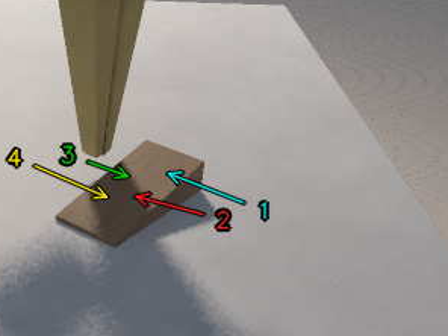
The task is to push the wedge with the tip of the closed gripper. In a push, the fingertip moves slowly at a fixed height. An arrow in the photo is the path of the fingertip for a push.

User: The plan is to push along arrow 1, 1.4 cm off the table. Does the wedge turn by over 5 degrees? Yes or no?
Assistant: Yes
